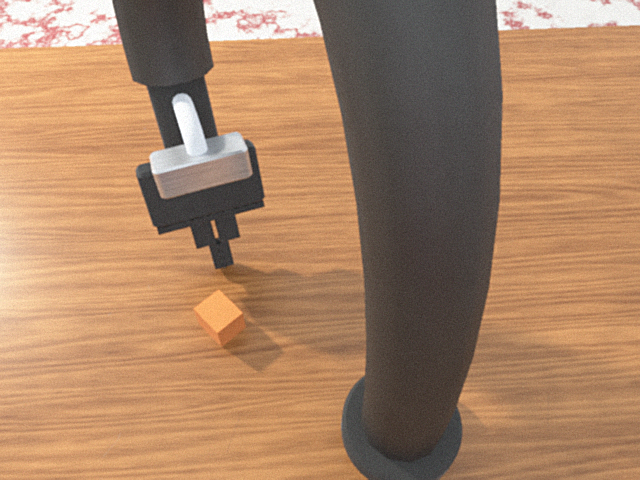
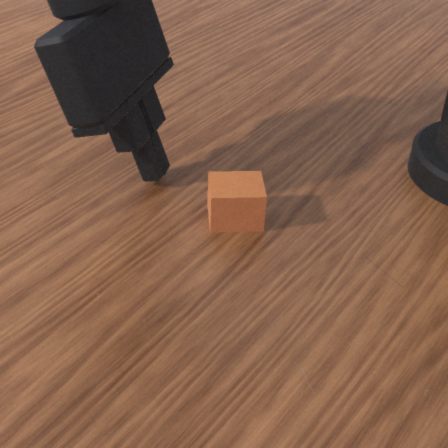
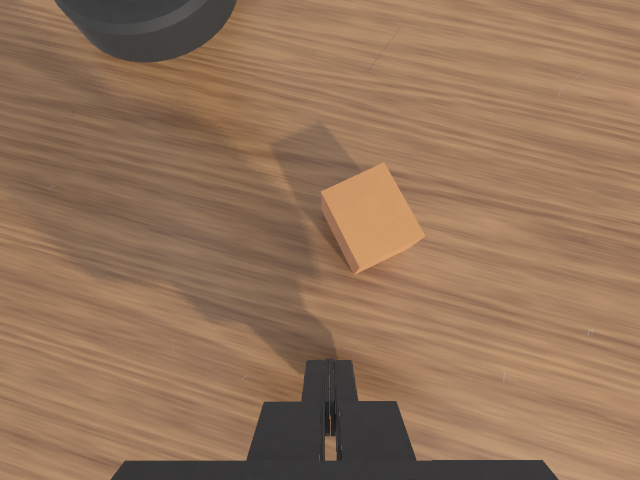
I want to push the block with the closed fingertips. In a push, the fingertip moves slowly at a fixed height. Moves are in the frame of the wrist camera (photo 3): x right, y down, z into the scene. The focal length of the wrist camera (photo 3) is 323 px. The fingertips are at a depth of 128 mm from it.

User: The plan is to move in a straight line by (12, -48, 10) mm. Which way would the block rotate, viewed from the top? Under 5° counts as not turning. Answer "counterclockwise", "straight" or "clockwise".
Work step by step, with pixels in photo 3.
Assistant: The push goes from (329, 372) to (356, 250).
In photo 3, it goes mostly up.
The center of mass is at (368, 222). Projected to the push's height, it's at (365, 226).
The push's line passes through the center of mass.
Pushing up, through the center of mass, slides it with almost no turn.
Answer: straight
